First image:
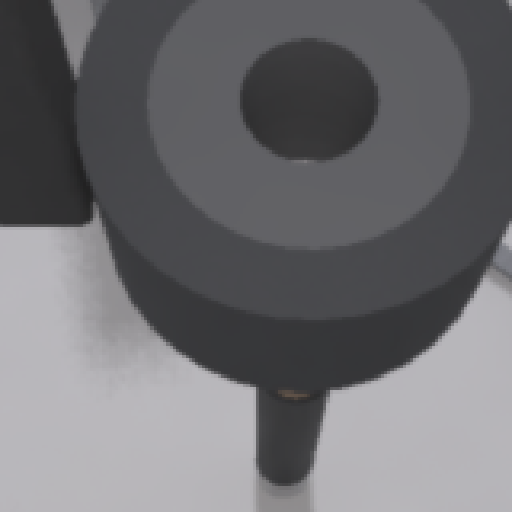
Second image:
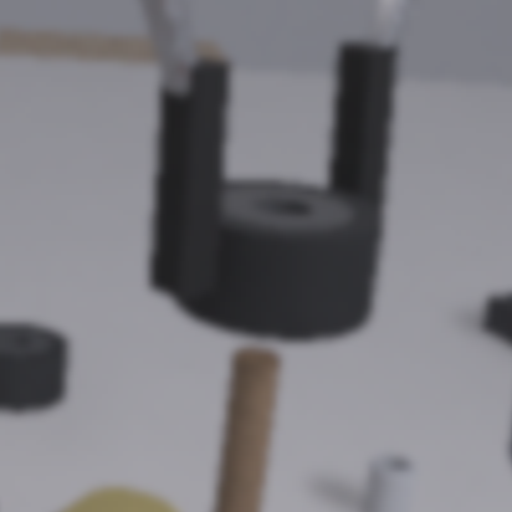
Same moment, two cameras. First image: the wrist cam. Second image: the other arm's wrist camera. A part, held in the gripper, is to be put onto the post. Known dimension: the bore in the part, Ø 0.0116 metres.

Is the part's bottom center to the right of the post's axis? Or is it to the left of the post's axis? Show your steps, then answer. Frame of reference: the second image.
Bottom at (270, 306), post at (256, 355)
Gap along the axis ≈ 10.1 mm
Pushed straight on, it lands at (264, 355)
Its miss has a component of 7.6 px to the right
Scale that way ≈ 5.14 px/mm
Offset = 7.6 / 5.14 = 1.5 mm
Answer: Right
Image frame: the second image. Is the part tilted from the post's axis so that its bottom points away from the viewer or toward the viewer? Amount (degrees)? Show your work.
If it were straight, the part would be seen about 71° from end-on
It's seen about 71° from end-on
Its top leans 71 - 71 = 0°
Answer: 0°
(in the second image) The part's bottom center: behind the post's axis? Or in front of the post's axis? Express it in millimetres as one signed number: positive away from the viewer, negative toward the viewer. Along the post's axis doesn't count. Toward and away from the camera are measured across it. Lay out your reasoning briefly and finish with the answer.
The second image: bottom at (270, 306), post at (256, 355)
The first image: bottom at (299, 211), post at (307, 260)
Let g be the gap along the axis, d the offset away from the second image's camera, and s the offset to the right in the second image
s ≈ 1.5 mm
In the second image it looks 9.7 mm out along the axis: 0.94 g + 0.35 d = 9.7
In the first image it looks 4.7 mm out along the axis: 0.41 g - 0.66 d + 0.63 s = 4.7
Solving: g = 10.1 mm, d = 0.6 mm
Answer: +0.6
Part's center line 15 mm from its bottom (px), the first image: (306, 131)
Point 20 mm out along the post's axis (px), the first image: (317, 171)
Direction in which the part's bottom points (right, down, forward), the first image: [0.00, 0.23, 0.97]
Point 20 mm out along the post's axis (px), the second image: (268, 257)
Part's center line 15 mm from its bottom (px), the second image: (279, 231)
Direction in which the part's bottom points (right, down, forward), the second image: [-0.06, 0.98, 0.18]
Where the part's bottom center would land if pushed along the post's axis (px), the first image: (295, 253)
